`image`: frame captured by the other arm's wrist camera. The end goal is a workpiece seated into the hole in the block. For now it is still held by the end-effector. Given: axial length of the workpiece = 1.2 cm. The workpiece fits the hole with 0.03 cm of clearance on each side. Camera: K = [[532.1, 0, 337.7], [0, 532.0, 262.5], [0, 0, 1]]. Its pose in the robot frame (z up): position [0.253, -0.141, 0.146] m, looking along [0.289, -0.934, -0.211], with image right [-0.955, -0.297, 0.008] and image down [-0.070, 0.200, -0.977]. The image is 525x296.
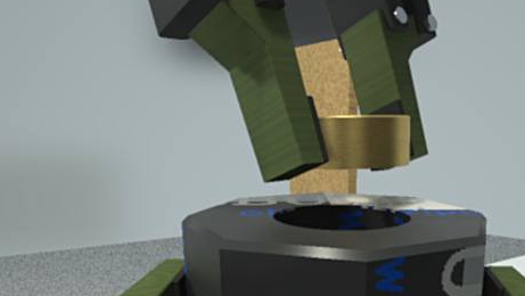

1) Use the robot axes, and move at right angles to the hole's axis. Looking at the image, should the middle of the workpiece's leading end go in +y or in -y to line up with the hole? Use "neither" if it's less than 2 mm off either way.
+y
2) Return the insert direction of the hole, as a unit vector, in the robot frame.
[0.03, -0.06, -1.00]
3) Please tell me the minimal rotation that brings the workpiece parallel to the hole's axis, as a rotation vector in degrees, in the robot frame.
[-1, -2, 0]
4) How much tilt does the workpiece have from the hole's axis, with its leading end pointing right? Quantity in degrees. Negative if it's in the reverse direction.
+2
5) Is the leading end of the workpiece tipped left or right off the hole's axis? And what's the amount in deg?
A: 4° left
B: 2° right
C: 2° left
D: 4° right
B
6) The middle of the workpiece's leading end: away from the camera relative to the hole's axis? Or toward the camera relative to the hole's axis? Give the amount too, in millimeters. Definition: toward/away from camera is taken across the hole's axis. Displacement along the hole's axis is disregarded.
20 mm away
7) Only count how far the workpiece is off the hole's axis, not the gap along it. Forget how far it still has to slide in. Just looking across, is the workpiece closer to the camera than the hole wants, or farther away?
farther away
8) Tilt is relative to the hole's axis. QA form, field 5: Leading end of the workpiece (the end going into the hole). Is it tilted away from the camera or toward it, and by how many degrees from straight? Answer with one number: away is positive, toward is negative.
-2°
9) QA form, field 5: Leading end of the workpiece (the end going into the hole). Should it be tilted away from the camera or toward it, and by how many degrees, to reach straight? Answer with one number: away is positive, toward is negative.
2°
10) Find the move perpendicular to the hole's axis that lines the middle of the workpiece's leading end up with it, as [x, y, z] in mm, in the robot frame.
[-4.0, 19.1, -1.3]
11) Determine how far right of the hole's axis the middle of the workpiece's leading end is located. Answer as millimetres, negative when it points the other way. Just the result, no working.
+2
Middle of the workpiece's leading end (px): x=349, y=164
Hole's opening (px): x=342, y=215
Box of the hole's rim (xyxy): [273, 204, 410, 230]
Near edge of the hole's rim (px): x=341, y=230
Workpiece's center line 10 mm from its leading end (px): x=348, y=125
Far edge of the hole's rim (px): x=342, y=204
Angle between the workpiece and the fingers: 19°
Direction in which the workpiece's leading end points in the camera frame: [0.02, 0.97, 0.25]
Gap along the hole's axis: 10 mm
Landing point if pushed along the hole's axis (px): x=348, y=202
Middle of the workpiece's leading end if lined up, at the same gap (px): x=342, y=172
